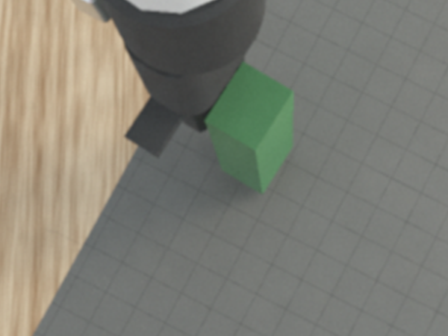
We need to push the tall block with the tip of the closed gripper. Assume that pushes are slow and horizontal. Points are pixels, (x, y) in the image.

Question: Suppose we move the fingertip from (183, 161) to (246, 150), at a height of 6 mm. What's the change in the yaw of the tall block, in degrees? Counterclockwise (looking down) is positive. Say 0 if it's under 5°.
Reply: 0
